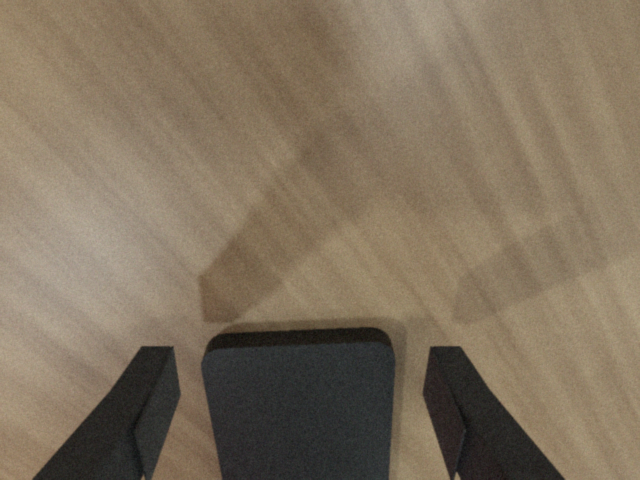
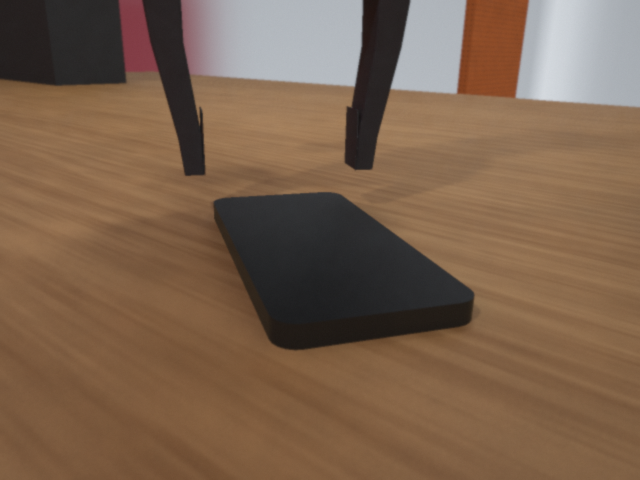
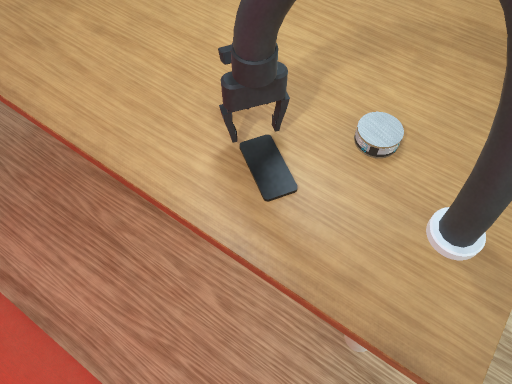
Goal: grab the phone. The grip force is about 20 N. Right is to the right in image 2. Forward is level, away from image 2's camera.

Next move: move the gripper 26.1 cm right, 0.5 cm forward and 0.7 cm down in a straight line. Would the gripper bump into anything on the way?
Yes
